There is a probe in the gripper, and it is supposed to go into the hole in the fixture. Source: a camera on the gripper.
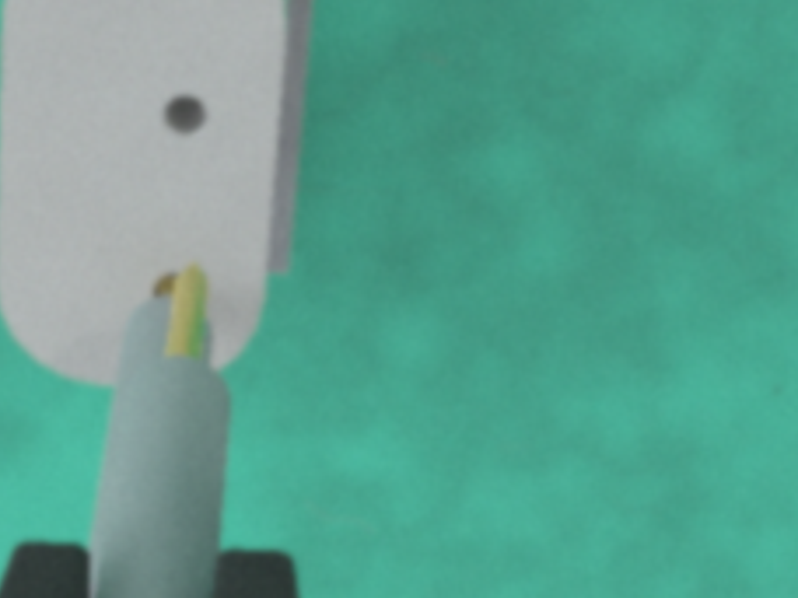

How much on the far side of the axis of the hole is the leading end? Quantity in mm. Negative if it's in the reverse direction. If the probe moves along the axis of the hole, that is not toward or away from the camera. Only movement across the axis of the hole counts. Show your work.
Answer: Leading end at (194, 262), hole at (185, 116)
Gap along the axis ≈ 20.6 mm
Pushed straight in, it lands at (207, 155)
Its miss has a component of 35.9 px farther from the camera
Scale that way ≈ 11.8 px/mm
Offset = 35.9 / 11.8 = 3.0 mm
So: 3.0
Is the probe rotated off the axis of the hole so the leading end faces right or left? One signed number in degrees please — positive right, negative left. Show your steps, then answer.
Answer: Leading end at (194, 262)
30 mm back along its center line: (171, 459)
If it were straight, that would be at (171, 459)
The difference has a component of 0.0 px right
At about 15.7 px/mm, that's 0.0 / 15.7 = 0.0 mm
Its back end leans asin(0.0 / 30) = 0° that way
So: 0
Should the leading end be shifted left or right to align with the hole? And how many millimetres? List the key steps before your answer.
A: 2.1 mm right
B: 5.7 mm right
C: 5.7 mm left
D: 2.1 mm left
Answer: Leading end at (194, 262), hole at (185, 116)
Gap along the axis ≈ 20.6 mm
Pushed straight in, it lands at (207, 155)
Its miss has a component of 26.1 px right
Scale that way ≈ 12.61 px/mm
Offset = 26.1 / 12.61 = 2.1 mm
So: D
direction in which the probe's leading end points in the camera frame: [0.03, -0.51, 0.86]
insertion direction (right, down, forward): [0.03, -0.51, 0.86]
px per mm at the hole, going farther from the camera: 11.9
